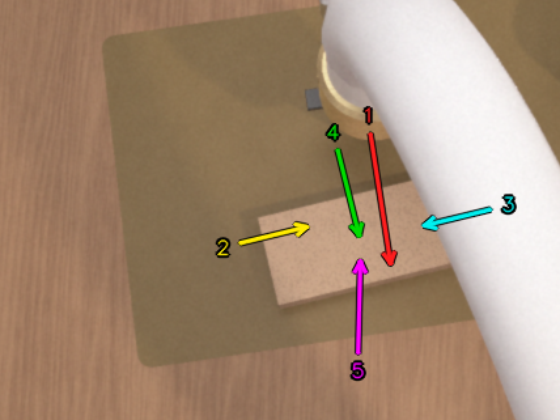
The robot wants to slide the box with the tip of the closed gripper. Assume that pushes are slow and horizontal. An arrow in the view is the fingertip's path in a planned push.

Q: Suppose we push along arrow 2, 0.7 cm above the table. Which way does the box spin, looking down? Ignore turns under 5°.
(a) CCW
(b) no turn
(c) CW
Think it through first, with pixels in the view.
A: The push goes from (240, 243) to (306, 226).
In the view, it goes mostly right.
The center of mass is at (358, 242).
The push's line passes above the center of mass.
Pushing right, above the center of mass, turns it clockwise.
Answer: c
